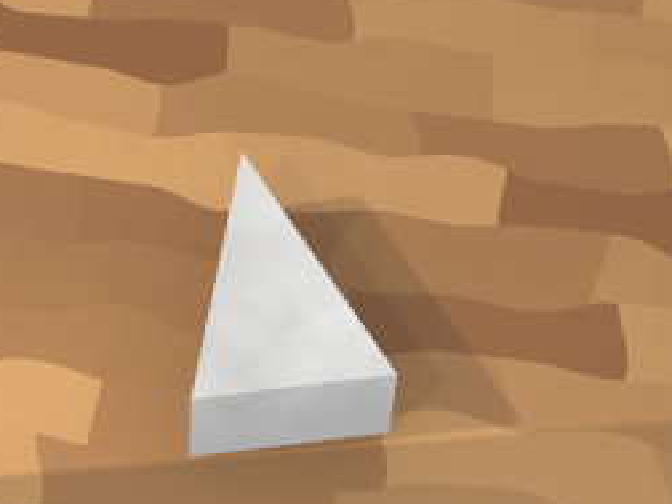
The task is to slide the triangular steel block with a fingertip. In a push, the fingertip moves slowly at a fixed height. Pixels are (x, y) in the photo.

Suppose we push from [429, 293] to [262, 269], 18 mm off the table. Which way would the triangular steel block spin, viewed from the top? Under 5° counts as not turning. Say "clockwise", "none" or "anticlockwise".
anticlockwise
